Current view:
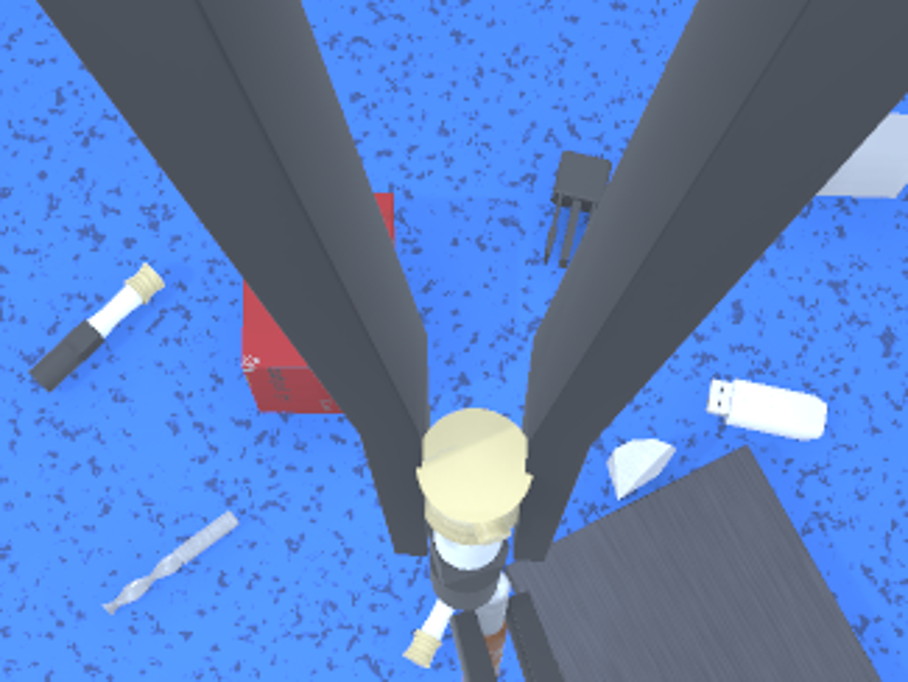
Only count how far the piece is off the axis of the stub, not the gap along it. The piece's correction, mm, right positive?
4.7 mm
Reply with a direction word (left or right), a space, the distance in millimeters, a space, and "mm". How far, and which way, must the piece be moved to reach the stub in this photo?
right 4.7 mm
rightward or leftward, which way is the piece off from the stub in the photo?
leftward
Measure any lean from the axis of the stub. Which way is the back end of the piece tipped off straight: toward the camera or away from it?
The back end is tipped toward the camera.
